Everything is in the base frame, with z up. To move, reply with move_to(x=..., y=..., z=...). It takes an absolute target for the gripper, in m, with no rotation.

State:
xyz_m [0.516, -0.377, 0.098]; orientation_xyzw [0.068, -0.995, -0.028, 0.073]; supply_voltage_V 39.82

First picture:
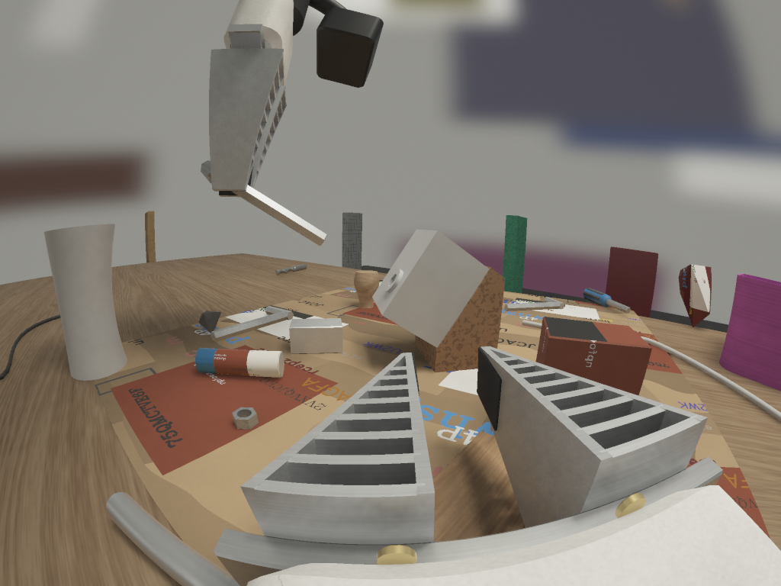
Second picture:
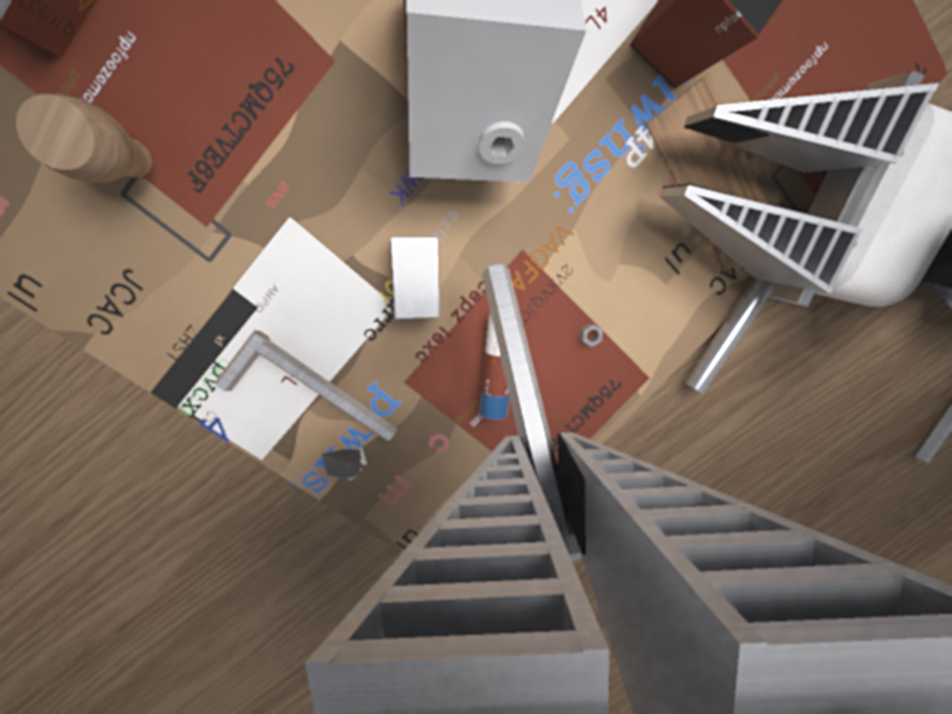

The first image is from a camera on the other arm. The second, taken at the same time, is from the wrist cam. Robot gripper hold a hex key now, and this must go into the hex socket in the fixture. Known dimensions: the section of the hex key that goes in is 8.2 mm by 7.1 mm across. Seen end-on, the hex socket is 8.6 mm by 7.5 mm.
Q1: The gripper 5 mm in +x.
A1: move_to(x=0.521, y=-0.377, z=0.098)
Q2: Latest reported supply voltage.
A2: 39.82 V
